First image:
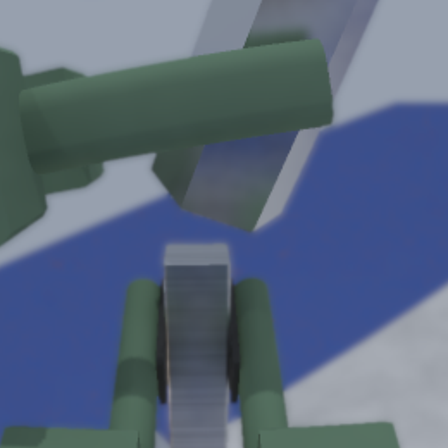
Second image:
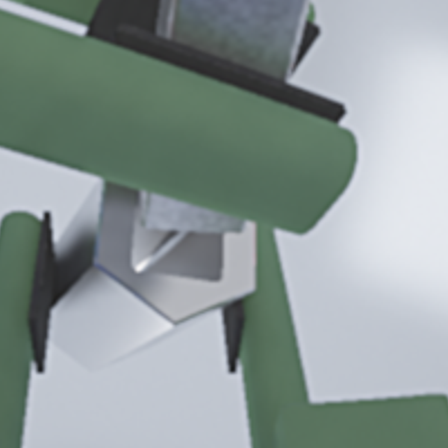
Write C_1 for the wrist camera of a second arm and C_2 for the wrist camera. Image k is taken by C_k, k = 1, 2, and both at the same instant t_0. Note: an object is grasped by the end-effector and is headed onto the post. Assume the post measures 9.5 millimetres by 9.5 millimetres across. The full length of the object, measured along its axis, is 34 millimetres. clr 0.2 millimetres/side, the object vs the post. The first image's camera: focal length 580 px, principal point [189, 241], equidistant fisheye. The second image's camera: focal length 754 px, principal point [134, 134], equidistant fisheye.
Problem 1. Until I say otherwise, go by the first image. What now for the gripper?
Swing the object's tail end 20° left and 13° away from the camera, pivoting on its leading end. Move the object 2.9 mm left. Then guide it straight on.
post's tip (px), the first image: [196, 253]
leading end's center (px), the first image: [216, 193]
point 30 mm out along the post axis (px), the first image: [194, 45]
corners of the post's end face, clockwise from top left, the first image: [166, 243], [227, 243], [231, 264], [162, 265]
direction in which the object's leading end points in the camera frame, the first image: [-0.33, 0.81, 0.49]
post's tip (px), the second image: [191, 191]
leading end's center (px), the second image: [180, 231]
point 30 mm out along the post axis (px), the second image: [154, 358]
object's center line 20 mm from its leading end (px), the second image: [125, 280]
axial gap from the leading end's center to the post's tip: 9.0 mm
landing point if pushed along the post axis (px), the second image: [193, 170]
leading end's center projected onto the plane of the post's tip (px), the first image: [216, 252]
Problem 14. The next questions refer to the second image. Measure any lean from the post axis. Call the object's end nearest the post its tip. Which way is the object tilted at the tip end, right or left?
Right
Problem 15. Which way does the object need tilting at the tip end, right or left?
Left
